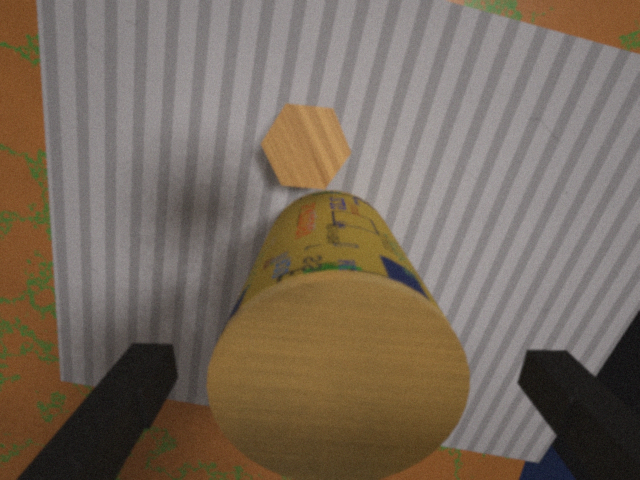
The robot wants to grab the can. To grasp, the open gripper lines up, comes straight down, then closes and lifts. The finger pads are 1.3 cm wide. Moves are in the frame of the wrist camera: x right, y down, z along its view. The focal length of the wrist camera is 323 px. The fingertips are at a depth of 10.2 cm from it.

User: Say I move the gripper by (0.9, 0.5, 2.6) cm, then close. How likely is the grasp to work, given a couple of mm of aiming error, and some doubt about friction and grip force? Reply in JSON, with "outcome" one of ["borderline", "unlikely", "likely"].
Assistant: {"outcome": "likely"}
